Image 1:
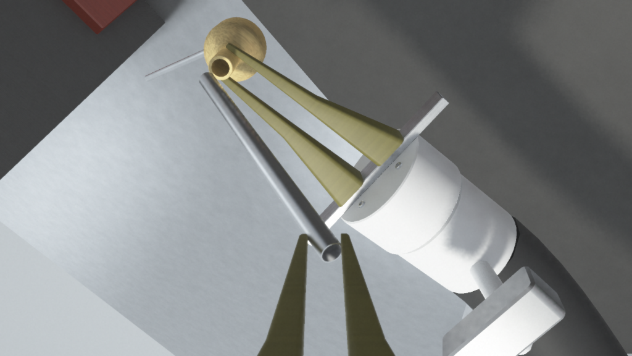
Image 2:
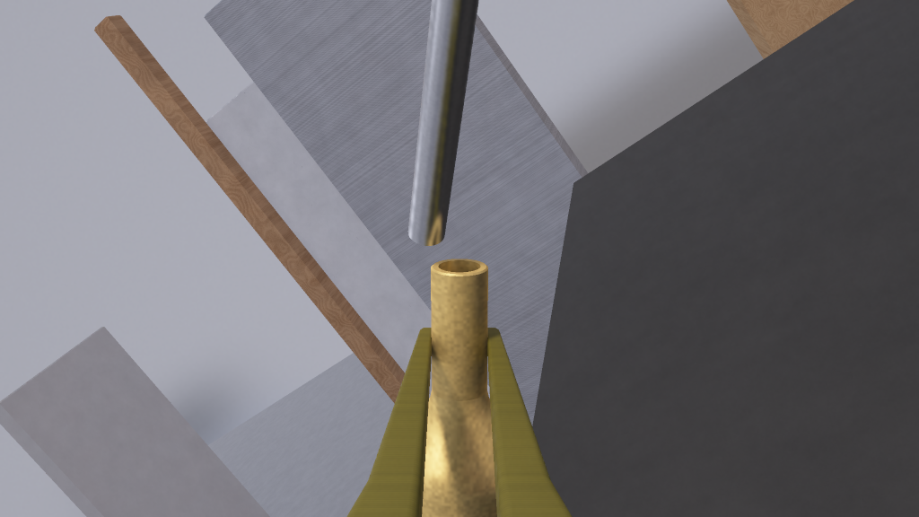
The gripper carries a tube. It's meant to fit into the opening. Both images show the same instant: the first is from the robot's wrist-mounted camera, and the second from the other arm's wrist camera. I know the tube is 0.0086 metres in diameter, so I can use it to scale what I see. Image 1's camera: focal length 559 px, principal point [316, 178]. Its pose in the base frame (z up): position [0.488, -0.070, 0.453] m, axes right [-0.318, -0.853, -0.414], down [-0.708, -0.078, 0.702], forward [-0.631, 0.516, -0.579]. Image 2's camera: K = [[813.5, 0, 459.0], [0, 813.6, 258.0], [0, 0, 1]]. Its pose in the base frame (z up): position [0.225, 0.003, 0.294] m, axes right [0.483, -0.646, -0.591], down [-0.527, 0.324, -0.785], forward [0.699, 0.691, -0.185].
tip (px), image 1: [207, 79]
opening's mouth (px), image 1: [220, 67]
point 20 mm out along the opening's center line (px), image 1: [213, 75]
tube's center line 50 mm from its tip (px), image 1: [238, 123]
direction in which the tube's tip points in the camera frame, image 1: [-0.43, -0.53, 0.73]
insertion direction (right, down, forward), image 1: [0.01, -0.38, 0.92]
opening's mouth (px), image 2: [459, 266]
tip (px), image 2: [426, 233]
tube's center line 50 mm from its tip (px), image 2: [450, 39]
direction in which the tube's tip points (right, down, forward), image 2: [-0.12, 0.71, 0.70]
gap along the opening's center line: 7.5 mm
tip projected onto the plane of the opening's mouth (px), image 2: [426, 264]
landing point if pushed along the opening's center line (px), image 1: [209, 76]

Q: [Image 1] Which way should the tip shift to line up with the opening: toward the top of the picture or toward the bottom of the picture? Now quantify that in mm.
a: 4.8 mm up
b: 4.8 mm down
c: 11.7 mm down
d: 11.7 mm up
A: a

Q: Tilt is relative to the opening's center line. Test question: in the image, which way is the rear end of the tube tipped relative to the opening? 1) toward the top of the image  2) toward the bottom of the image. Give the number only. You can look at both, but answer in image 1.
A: 2

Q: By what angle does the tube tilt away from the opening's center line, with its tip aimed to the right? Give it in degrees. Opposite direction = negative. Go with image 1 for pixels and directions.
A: -26.1

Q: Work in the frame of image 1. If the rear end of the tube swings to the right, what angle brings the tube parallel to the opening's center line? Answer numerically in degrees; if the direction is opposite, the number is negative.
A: -26.1
